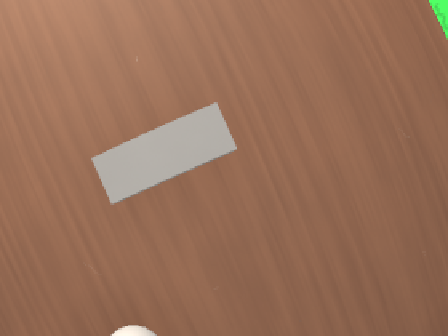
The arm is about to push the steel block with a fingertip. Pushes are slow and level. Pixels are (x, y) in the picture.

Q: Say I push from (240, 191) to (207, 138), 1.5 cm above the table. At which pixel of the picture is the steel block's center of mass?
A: (164, 154)

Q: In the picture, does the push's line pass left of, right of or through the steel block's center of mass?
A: Right of it

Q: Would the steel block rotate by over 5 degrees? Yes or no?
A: Yes
